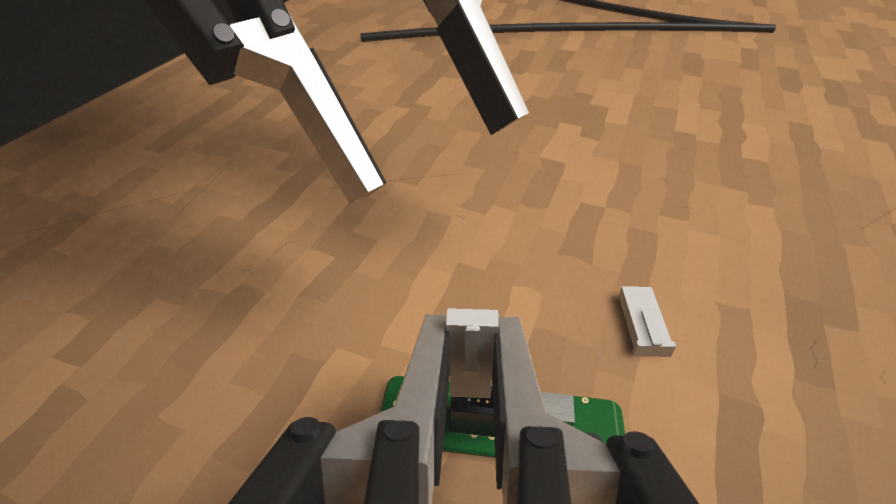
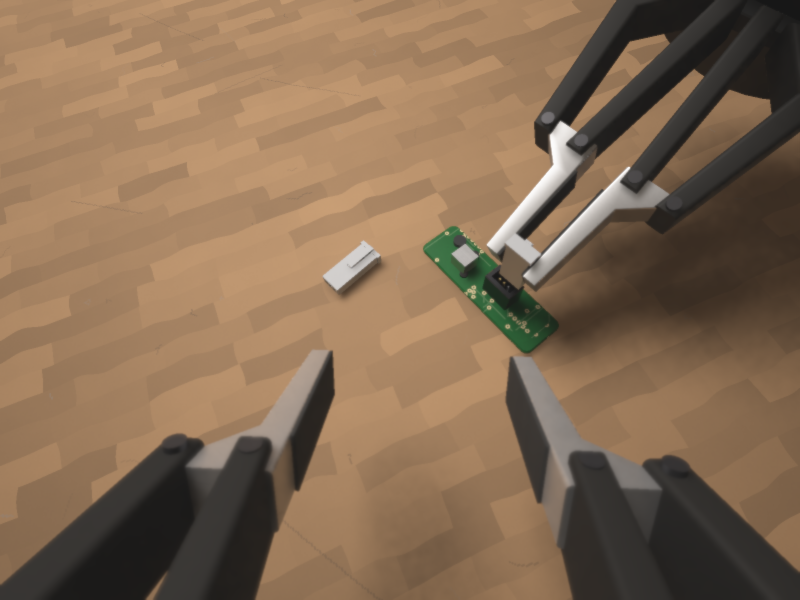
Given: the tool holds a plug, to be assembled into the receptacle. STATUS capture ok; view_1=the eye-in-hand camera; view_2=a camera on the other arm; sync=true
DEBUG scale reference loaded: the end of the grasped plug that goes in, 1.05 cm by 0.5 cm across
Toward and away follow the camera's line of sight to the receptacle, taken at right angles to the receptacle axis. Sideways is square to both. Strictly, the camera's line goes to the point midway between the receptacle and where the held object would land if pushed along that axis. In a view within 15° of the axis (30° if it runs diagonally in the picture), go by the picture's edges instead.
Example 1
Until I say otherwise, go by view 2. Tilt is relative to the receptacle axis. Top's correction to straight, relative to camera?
6° away from the camera.
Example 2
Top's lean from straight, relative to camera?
6° toward the camera.
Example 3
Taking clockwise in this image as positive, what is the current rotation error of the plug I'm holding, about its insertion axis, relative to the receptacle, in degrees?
-4°
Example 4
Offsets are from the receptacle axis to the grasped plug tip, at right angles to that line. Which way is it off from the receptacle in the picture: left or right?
Right
